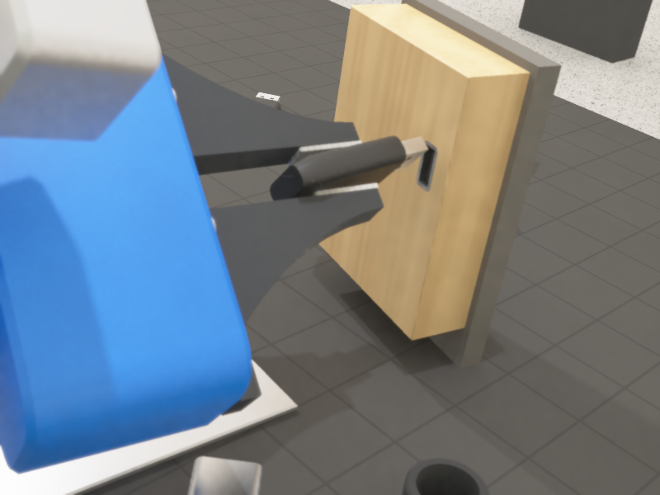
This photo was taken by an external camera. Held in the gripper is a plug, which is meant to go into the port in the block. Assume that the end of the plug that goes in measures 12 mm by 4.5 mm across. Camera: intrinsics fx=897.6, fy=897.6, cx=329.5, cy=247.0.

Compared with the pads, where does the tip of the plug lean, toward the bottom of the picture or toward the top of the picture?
up
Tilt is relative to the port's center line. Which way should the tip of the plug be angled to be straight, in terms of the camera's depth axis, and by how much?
Toward the camera, 12°
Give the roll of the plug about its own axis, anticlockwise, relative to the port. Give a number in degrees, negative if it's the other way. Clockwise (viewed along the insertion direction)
-36
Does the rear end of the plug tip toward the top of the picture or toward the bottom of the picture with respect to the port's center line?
down
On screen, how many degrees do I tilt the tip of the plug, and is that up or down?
6°, down
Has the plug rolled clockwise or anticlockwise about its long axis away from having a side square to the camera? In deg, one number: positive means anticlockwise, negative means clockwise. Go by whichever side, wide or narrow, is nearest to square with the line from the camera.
19
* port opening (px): (426, 166)
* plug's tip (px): (413, 152)
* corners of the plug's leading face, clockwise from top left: (398, 156), (421, 136), (428, 149), (405, 169)
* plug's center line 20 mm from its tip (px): (366, 165)
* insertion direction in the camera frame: [0.86, -0.15, 0.48]
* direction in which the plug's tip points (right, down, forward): [0.73, -0.24, 0.64]
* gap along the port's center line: 0.45 cm
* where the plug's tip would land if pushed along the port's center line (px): (425, 151)
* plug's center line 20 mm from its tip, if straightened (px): (356, 159)
